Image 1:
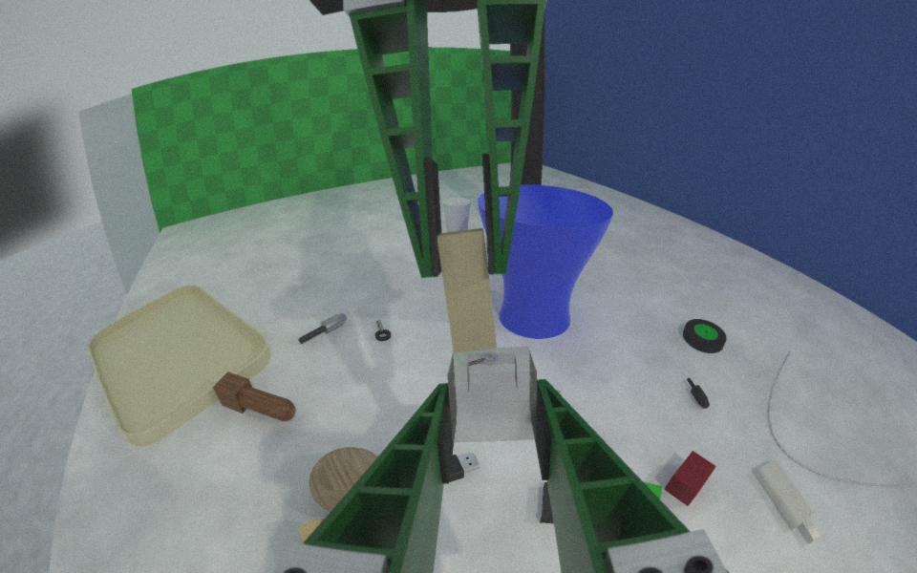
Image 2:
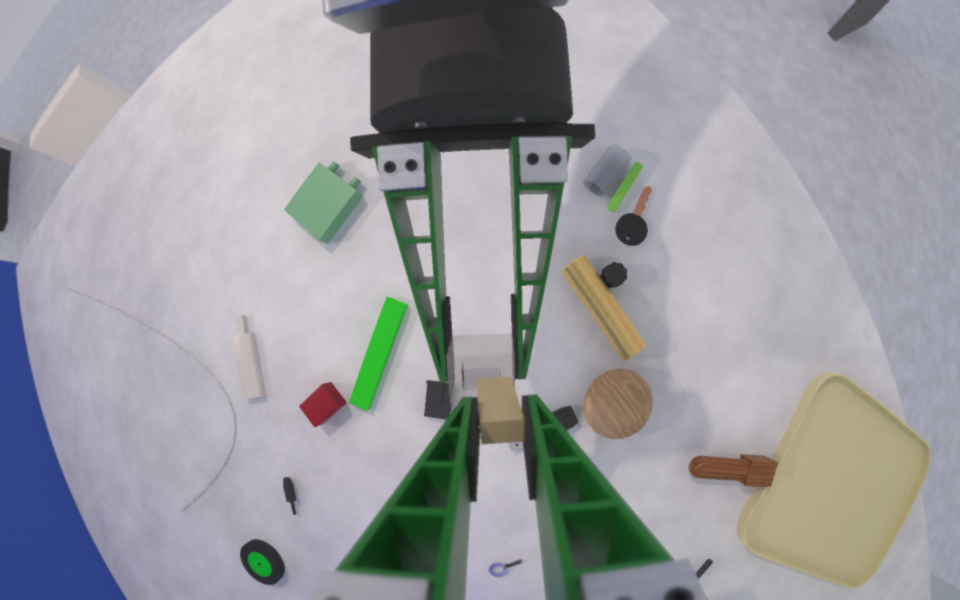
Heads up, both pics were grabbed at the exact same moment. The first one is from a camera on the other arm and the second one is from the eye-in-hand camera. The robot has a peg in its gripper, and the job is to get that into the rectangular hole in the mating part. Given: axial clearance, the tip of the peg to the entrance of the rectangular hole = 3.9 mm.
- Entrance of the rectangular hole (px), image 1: [491, 358]
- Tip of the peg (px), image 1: [475, 345]
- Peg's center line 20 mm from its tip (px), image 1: [467, 283]
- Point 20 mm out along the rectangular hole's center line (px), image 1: [489, 295]
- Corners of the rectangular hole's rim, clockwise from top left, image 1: [468, 354], [514, 352], [516, 363], [466, 365]
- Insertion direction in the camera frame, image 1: [0.06, 0.98, 0.19]
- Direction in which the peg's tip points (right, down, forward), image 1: [0.13, 0.96, 0.23]
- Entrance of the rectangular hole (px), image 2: [481, 379]
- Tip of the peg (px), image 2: [494, 386]
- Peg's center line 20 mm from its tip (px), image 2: [498, 410]
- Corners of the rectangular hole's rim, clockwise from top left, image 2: [461, 369], [500, 367], [501, 390], [462, 391]
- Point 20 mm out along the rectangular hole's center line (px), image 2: [480, 404]
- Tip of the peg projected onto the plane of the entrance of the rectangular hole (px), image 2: [494, 382]
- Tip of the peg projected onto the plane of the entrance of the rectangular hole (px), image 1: [476, 357]
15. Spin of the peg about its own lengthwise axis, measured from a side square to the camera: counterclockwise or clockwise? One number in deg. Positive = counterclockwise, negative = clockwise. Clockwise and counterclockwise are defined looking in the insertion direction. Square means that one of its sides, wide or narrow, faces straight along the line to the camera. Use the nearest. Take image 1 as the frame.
-4
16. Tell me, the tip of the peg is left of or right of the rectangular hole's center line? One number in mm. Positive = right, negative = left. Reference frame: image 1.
-4.8
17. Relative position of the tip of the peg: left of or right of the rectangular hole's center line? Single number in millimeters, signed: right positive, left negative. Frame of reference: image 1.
-4.8
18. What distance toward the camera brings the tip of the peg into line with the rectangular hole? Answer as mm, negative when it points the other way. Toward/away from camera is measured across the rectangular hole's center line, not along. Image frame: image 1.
1.4
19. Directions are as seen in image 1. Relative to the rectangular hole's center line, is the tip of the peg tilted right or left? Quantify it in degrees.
4° right
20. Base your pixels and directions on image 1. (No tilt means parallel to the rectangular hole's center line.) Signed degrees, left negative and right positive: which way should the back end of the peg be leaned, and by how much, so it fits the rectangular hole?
+4°
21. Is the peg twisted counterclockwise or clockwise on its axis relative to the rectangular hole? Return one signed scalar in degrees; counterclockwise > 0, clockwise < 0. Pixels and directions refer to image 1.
0
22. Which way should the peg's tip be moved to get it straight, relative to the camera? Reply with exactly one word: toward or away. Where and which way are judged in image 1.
toward
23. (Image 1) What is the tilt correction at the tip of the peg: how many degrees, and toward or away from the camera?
3° toward the camera
